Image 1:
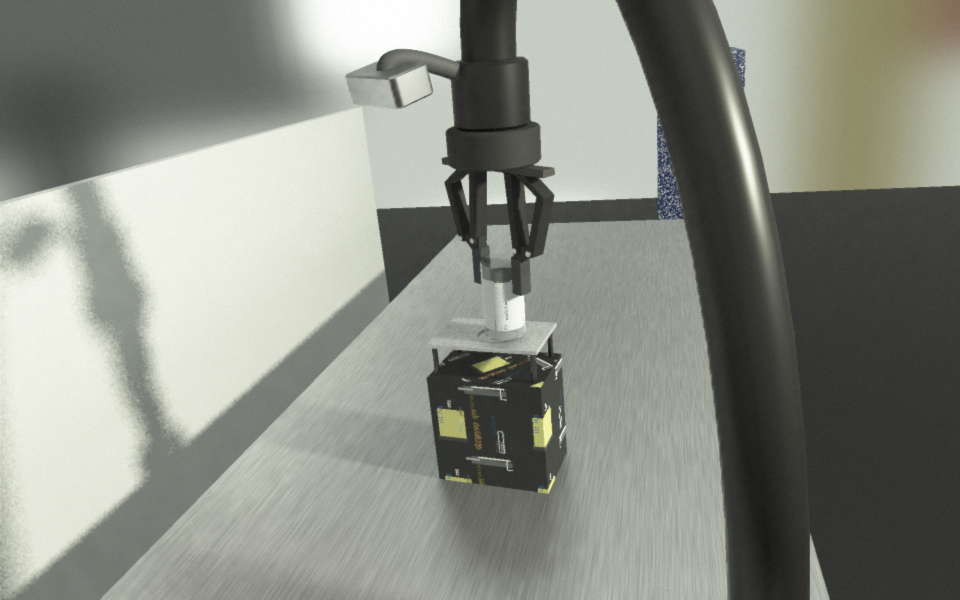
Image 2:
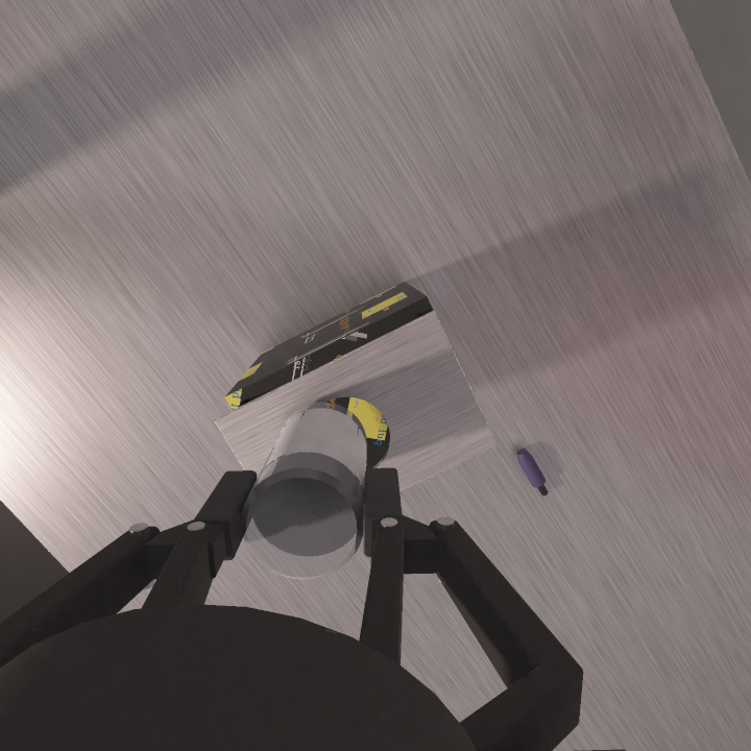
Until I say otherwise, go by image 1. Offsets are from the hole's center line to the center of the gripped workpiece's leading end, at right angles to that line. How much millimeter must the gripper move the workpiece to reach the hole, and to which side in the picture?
7 mm to the left
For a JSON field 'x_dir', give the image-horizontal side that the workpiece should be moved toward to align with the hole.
left
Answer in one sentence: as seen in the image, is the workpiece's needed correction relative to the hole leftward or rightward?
Its needed correction is leftward.
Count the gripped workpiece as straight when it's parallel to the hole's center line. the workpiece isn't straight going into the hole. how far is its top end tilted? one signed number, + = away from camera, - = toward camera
-2°
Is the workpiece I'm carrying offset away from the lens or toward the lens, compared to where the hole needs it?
It's offset toward the lens.
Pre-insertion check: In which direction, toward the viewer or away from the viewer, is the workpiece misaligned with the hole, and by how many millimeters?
Toward the viewer, 7 mm
